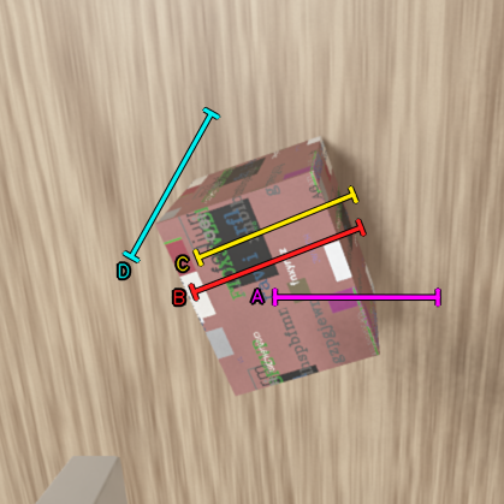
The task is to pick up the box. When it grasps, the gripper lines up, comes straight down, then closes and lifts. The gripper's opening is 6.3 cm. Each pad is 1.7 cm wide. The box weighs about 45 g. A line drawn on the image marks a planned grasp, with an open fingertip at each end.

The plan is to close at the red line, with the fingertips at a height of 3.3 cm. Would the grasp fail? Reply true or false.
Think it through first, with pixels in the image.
Open fingertips: [193, 292] and [360, 227]
Way in: clear.
The fingers overlap it by 2.1 cm from their tips.
Width at the pads: 5.1 cm
Once gripped, the pads press on it head-on.
Weight: about 45 g
Center of mass: [280, 260], 0.3 cm horizontally from the middle of where it's gripped
The pads can hold that.
Answer: false
